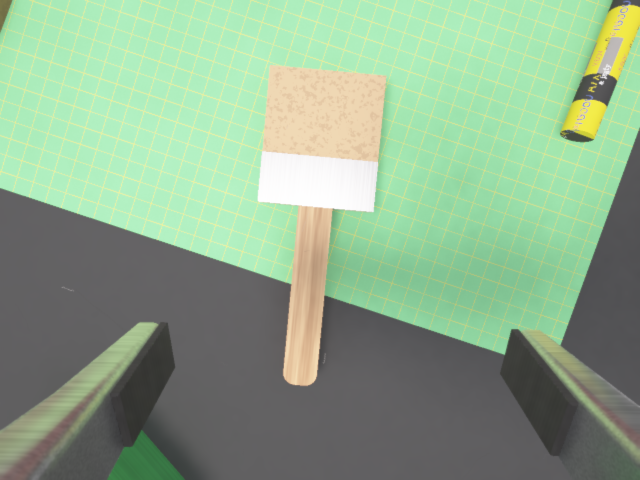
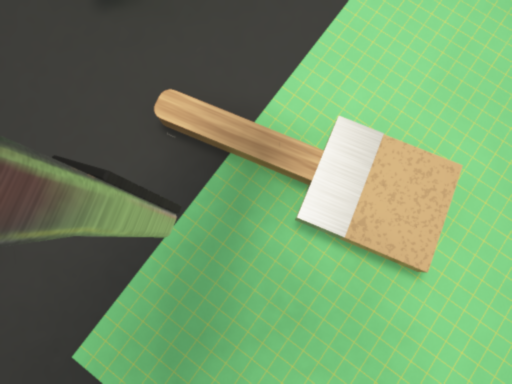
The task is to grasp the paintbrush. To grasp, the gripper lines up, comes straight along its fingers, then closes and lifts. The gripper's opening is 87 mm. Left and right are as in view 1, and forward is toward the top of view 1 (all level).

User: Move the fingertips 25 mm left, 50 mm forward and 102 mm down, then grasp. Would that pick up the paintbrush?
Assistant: No.

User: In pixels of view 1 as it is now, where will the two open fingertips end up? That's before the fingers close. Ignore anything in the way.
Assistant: [201, 191] and [363, 194]

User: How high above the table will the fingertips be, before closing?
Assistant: 9 mm

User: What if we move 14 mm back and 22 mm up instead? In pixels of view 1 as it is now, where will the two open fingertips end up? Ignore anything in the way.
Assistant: [127, 447] and [558, 456]

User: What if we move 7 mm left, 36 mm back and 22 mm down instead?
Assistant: [181, 432] and [448, 438]
